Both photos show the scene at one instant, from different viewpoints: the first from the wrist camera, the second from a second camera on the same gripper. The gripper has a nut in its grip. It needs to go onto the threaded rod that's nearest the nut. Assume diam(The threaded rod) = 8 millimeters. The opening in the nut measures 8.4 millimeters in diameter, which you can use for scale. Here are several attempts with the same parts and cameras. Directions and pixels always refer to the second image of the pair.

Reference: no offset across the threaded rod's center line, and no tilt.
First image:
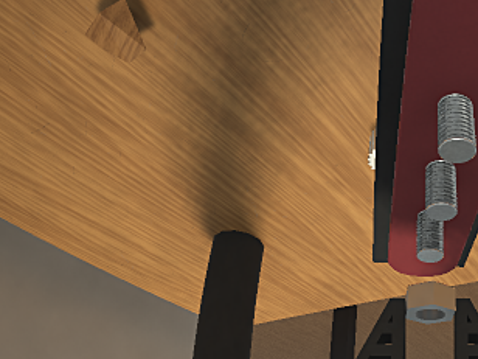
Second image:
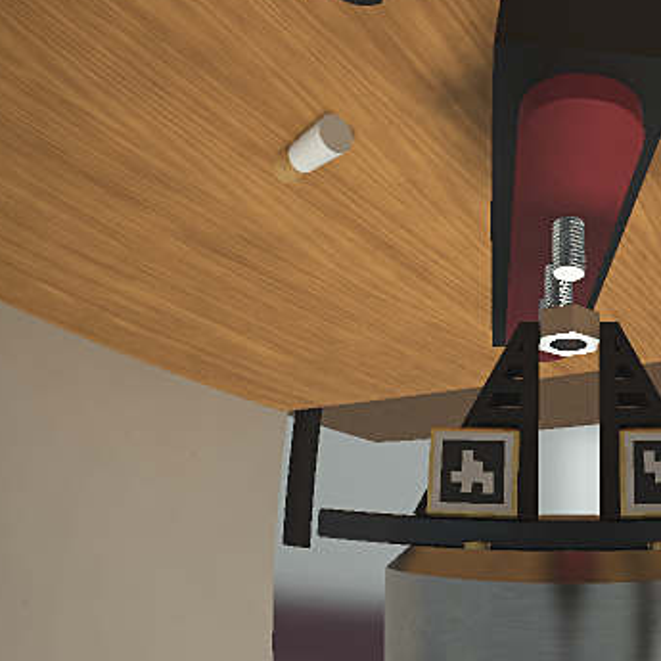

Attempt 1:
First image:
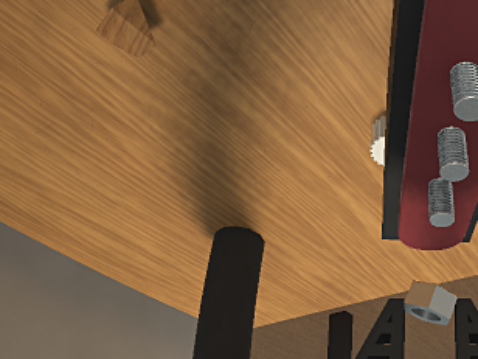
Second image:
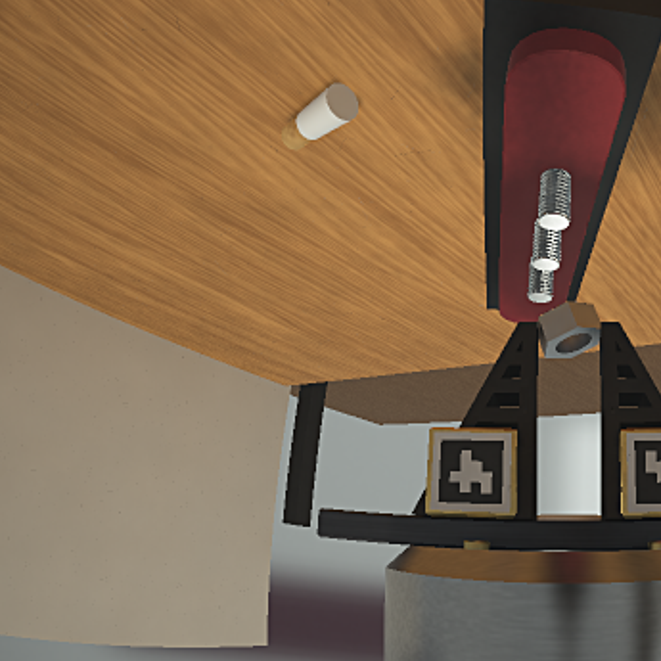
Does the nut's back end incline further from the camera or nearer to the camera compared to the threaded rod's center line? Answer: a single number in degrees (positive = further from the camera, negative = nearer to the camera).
-7
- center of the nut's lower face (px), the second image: (564, 317)

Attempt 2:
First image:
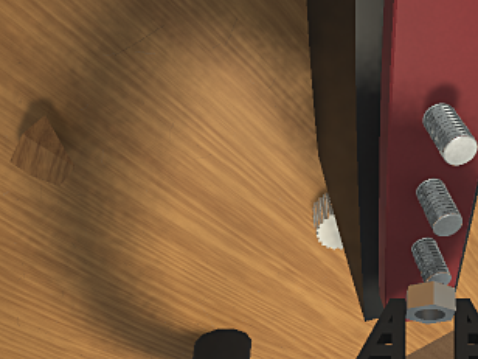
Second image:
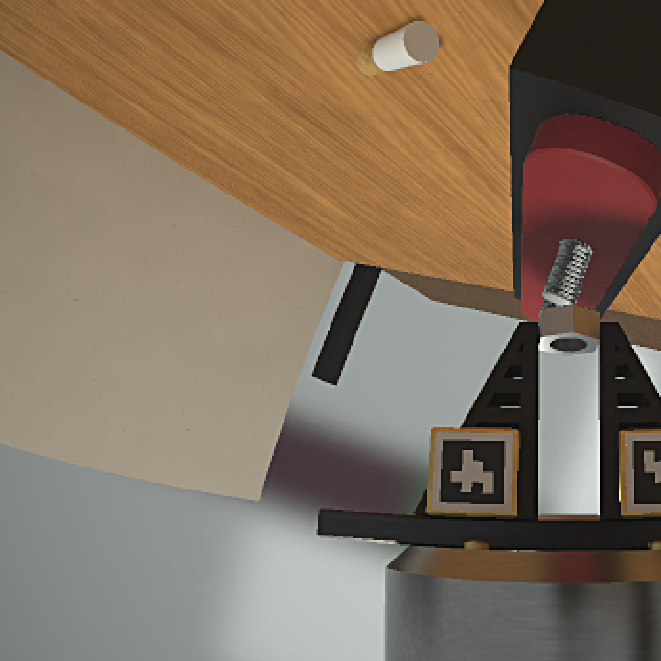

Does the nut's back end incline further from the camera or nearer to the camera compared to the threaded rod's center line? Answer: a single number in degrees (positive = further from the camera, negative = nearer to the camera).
-12
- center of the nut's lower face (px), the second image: (568, 316)
